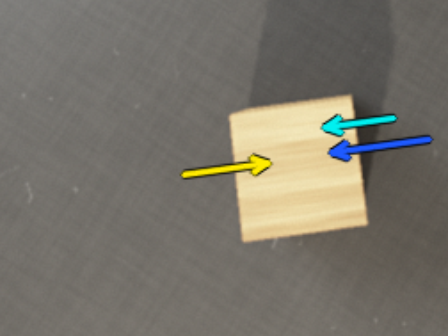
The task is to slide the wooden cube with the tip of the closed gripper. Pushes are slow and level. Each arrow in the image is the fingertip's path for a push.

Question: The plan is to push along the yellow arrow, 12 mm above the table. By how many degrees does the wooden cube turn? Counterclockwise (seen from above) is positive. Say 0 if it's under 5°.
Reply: 0
